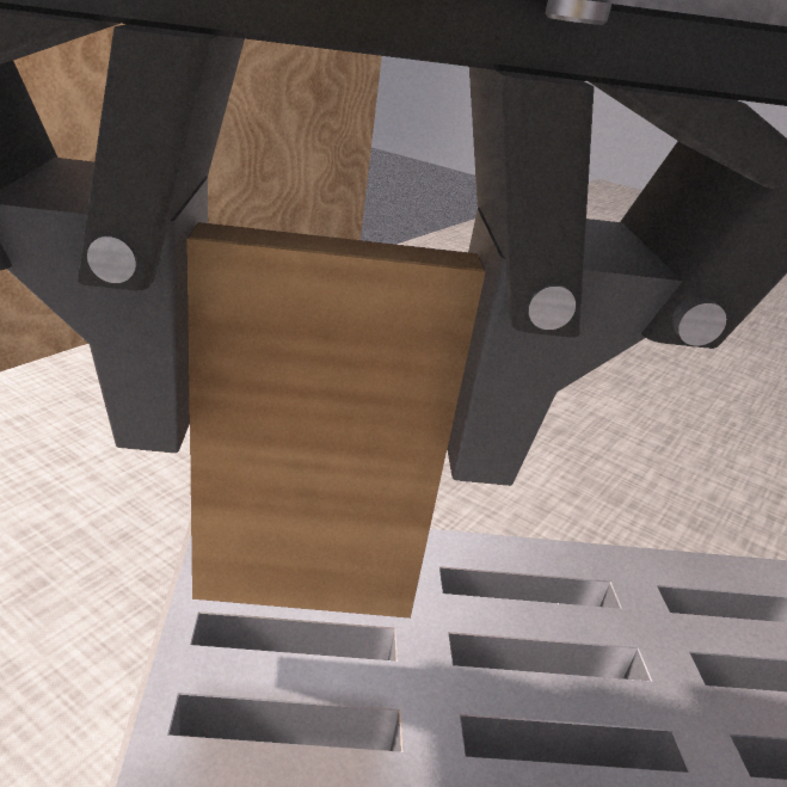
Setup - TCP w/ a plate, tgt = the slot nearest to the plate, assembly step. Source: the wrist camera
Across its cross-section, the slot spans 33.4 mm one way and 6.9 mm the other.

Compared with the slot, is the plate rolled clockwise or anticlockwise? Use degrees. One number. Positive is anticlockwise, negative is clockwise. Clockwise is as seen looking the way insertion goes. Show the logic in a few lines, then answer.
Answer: Across its tip, its midline runs from [196, 586] to [409, 605]
Matched to the slot, that would run from [196, 586] to [409, 604]
So it's rolled about 0°
Final answer: 0

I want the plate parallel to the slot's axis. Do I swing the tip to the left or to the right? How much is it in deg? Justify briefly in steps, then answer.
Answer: Tip at [303, 595]
50 mm back along its center line: [335, 280]
If it were straight, that would be at [335, 280]
The difference has a component of 0.0 px to the left
At about 8.78 px/mm, that's 0.0 / 8.78 = 0.0 mm
Its back end leans asin(0.0 / 50) = 0° that way
Final answer: 0°

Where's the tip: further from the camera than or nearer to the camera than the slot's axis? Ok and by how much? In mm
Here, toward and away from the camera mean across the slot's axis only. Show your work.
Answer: Tip at [303, 595], slot at [296, 636]
Gap along the axis ≈ 13.8 mm
Pushed straight in, it lands at [297, 657]
Its miss has a component of 20.9 px nearer to the camera
Scale that way ≈ 4.8 px/mm
Offset = 20.9 / 4.8 = 4.4 mm
Final answer: Nearer, 4.4 mm

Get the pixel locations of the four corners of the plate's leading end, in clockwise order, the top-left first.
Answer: [199, 572], [408, 591], [410, 619], [192, 600]

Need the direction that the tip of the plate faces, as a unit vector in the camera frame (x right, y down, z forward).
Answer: [-0.11, 0.84, 0.54]

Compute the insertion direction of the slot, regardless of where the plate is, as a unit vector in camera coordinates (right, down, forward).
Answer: [-0.11, 0.84, 0.54]

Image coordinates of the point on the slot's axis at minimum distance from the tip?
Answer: [301, 575]

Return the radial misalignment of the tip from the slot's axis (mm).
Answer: 4.4 mm
